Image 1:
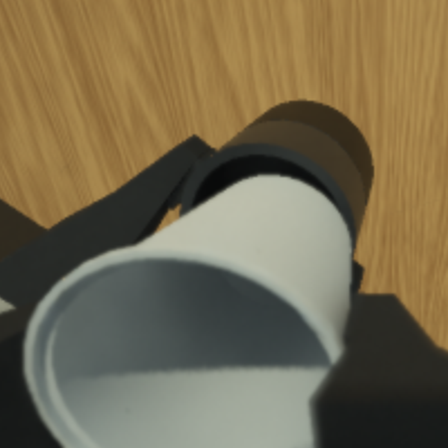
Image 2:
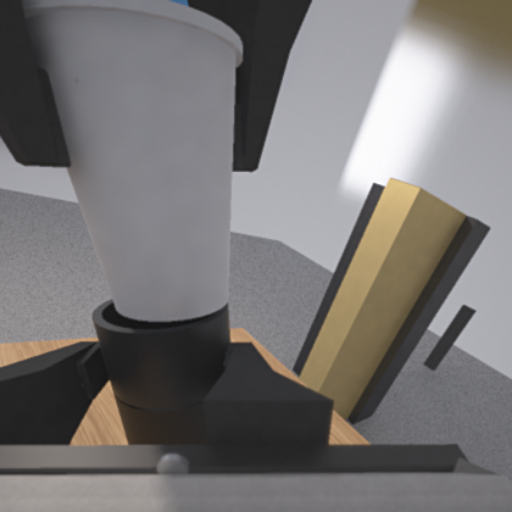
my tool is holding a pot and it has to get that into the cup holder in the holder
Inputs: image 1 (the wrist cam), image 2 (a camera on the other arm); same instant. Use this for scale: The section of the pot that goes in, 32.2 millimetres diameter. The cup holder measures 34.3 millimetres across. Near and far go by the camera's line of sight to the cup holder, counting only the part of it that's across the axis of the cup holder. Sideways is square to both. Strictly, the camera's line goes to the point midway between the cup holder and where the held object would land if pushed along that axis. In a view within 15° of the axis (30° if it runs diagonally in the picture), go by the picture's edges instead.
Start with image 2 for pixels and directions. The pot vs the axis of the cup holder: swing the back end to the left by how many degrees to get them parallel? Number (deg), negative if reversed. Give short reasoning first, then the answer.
Leading end at (174, 300)
50 mm back along its center line: (142, 86)
If it were straight, that would be at (142, 86)
The difference has a component of 0.0 px to the right
At about 4.76 px/mm, that's 0.0 / 4.76 = 0.0 mm
Its back end leans asin(0.0 / 50) = 0° that way
Answer: 0

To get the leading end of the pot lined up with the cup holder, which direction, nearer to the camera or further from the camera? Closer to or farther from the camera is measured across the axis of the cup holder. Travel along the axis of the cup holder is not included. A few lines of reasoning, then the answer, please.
Image 2: leading end at (174, 300), cup holder at (163, 306)
Image 1: leading end at (279, 246), cup holder at (269, 231)
Let g be the gap along the axis, d the offset away from image 2's camera, and s the offset to the right in image 2
s ≈ 3.3 mm
In image 2 it looks 1.4 mm out along the axis: 0.95 g + 0.33 d - 0.01 s = 1.4
In image 1 it looks 1.6 mm out along the axis: 0.42 g - 0.89 d - 0.18 s = 1.6
Solving: g = 2.0 mm, d = -1.5 mm
Answer: Further
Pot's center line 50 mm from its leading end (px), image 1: (211, 368)
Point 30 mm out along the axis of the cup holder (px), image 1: (232, 289)
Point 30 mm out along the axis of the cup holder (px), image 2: (145, 196)
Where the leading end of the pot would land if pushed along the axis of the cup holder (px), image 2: (175, 307)
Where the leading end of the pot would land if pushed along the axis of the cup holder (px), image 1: (281, 243)

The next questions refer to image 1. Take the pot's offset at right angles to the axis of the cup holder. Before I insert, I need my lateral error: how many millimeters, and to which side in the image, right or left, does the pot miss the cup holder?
3.5 mm, right

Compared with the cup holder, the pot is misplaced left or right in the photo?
Right
